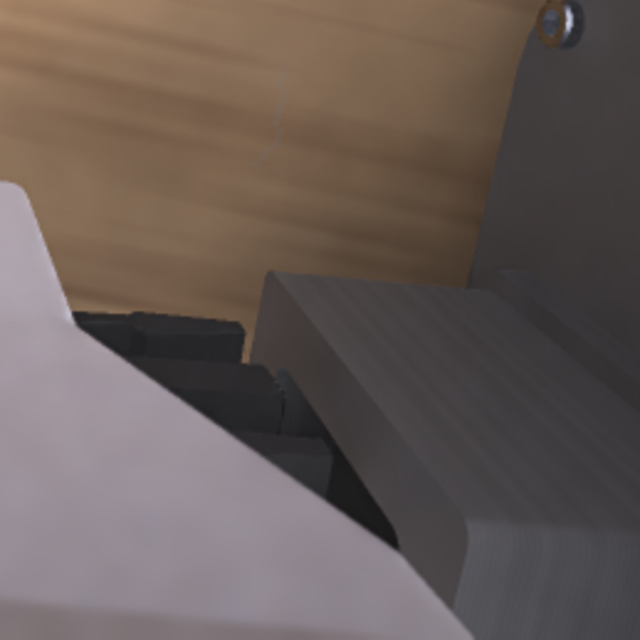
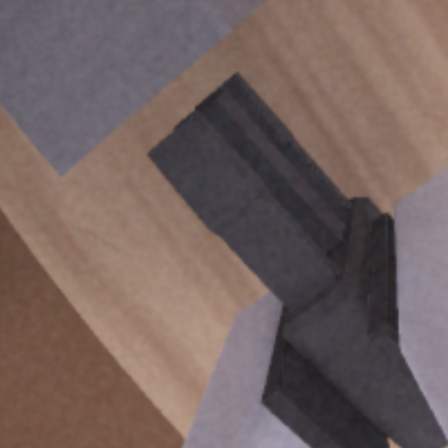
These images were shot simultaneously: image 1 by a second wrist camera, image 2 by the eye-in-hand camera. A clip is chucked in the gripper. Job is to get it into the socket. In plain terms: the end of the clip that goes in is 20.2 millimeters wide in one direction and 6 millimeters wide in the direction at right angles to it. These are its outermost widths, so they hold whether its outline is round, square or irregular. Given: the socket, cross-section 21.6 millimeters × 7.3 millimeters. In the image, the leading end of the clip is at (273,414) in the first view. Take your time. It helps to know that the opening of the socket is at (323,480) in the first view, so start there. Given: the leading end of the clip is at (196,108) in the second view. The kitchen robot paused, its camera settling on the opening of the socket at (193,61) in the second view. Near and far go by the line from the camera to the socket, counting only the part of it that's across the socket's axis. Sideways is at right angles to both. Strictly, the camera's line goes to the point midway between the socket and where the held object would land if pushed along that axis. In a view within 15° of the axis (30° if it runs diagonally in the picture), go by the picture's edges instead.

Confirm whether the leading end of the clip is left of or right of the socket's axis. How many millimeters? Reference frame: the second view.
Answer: 2.7 mm left
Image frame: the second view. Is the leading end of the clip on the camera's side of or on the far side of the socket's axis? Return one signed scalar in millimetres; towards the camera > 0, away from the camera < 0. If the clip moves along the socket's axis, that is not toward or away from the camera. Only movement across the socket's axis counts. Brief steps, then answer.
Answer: The second view: tip at (196,108), socket at (193,61)
The first view: tip at (273,414), socket at (323,480)
Let g be the gap along the axis, d the offset away from the second view's camera, and s the offset to the right in the second view
s ≈ -2.7 mm
In the second view it looks 3.7 mm out along the axis: 1.0 g = 3.7
In the first view it looks -4.3 mm across the axis (down is positive): -0.82 d + 0.57 s = -4.3
Solving: g = 3.7 mm, d = 3.4 mm
Answer: -3.4
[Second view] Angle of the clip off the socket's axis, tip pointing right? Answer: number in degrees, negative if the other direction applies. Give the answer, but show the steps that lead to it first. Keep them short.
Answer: Tip at (196,108)
20 mm back along its center line: (328,258)
If it were straight, that would be at (327,257)
The difference has a component of 0.3 px right
At about 9.79 px/mm, that's 0.3 / 9.79 = 0.0 mm
Its rear end leans asin(0.0 / 20) = 0° that way
Answer: 0
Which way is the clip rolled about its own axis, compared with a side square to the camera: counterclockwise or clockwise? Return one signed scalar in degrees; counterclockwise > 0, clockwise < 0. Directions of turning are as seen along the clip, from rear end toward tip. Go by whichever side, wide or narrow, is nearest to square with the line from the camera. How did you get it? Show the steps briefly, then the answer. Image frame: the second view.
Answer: Across its tip, its midline runs from (174,126) to (218,90)
Square to the camera, that would run from (173,128) to (219,88)
So it's rolled about 22° counterclockwise
Answer: +22
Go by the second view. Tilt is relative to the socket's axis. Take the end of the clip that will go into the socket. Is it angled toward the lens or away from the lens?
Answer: Away from the lens
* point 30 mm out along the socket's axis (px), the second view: (395,290)
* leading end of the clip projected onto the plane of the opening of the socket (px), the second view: (171,79)
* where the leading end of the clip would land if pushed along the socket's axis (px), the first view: (320,418)
